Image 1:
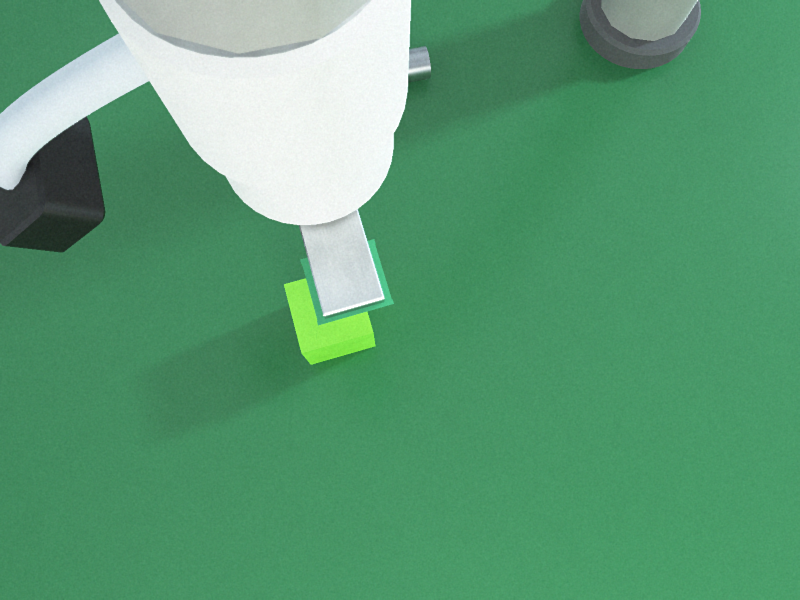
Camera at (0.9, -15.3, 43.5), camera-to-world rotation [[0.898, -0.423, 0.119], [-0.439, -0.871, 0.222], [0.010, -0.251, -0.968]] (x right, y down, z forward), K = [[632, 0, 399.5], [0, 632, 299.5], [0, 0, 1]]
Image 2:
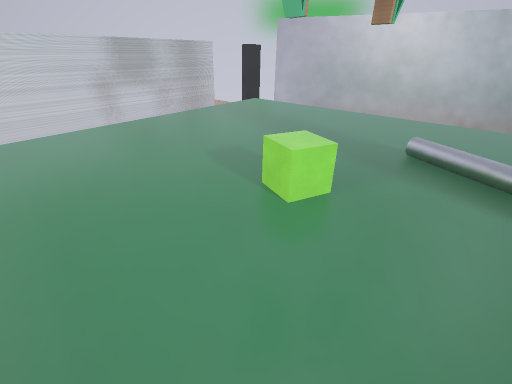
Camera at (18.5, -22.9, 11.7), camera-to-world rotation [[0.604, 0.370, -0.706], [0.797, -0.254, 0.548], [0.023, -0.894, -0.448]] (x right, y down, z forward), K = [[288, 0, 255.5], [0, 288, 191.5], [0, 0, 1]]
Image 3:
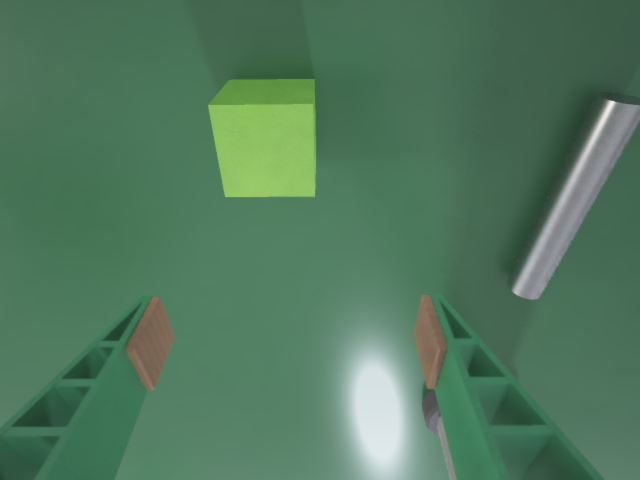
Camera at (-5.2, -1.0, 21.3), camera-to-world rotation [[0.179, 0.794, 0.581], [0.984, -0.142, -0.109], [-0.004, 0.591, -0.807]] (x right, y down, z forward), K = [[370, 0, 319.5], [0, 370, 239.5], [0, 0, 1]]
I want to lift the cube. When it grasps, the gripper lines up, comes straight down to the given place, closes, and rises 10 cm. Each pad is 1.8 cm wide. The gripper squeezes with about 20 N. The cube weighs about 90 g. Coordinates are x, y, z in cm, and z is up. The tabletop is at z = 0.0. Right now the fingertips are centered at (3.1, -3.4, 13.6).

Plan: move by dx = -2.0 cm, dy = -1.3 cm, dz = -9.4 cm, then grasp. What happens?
It's held firmly, and lifts cleanly.

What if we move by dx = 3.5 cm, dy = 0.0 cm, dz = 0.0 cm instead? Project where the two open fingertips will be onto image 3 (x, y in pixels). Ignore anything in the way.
(208, 381) and (419, 380)

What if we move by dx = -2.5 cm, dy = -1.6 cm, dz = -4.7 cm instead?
(142, 181) and (345, 179)

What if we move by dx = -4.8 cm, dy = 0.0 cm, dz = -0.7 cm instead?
(96, 164) and (406, 160)
